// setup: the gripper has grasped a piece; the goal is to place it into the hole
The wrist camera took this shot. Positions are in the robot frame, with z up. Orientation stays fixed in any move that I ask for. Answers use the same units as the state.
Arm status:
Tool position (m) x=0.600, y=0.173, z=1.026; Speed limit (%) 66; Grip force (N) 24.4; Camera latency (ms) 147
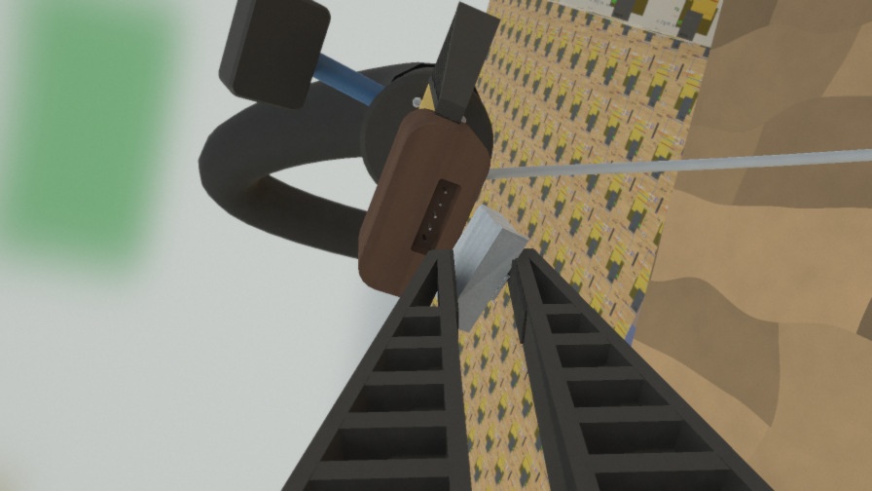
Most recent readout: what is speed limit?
66%
